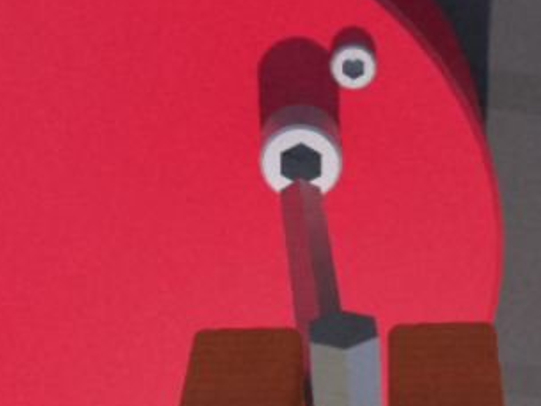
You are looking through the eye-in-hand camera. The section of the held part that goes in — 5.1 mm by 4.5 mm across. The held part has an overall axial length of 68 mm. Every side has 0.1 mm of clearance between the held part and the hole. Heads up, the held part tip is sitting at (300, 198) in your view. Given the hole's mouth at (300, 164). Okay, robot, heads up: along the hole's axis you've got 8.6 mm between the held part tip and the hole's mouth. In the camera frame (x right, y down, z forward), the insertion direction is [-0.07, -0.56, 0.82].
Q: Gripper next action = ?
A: Swing the held part's back end 4° left, pivoting on its tip. Roll it 5° clockwise, as seen from its back end. Then push it straight in.
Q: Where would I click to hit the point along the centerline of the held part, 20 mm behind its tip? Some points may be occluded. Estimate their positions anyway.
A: (314, 290)
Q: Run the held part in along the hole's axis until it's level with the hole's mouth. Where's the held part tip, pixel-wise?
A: (300, 164)
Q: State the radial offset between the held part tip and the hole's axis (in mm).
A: 0.0
